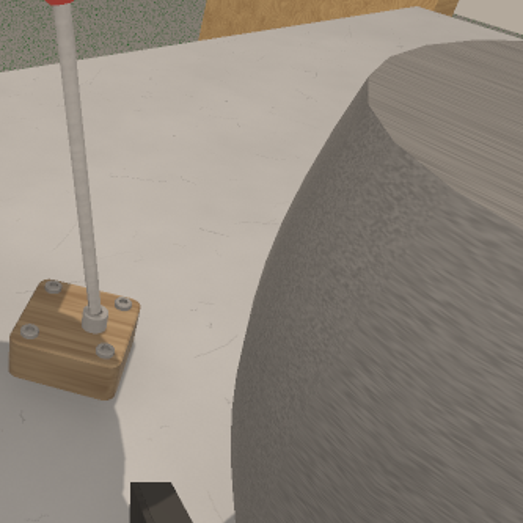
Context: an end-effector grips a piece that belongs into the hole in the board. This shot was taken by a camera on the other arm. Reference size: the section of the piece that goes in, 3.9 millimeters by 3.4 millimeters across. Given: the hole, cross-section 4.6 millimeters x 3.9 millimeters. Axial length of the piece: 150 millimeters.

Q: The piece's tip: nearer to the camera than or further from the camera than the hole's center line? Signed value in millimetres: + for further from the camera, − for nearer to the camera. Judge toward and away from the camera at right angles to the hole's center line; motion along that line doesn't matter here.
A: -0.9
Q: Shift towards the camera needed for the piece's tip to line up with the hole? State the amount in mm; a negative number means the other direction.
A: -0.9
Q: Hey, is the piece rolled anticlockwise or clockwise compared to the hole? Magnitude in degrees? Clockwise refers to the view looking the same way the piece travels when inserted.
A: Unclear from this view: probably between 37.0 degrees clockwise and 9.0 degrees anticlockwise. A closer look or another angle would help.
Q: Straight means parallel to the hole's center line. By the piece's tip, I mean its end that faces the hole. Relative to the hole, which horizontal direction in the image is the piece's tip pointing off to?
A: Right
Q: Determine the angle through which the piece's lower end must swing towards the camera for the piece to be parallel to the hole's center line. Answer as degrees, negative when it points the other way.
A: -2.5
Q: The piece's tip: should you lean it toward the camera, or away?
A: away
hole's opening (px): (96, 310)
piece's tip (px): (95, 311)
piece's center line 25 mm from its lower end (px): (87, 236)
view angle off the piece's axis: 55.7 degrees
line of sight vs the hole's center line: 52.4 degrees
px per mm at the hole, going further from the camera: 2.0
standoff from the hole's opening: 0.5 mm
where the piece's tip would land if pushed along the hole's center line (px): (94, 312)
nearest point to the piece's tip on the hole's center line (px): (96, 309)
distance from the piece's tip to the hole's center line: 1.0 mm
